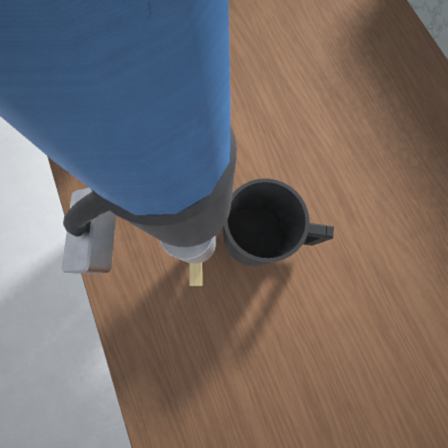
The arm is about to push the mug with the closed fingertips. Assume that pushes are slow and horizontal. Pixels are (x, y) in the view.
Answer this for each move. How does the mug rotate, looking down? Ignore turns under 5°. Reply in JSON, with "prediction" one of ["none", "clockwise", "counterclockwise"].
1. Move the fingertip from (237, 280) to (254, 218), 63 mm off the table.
{"prediction": "clockwise"}
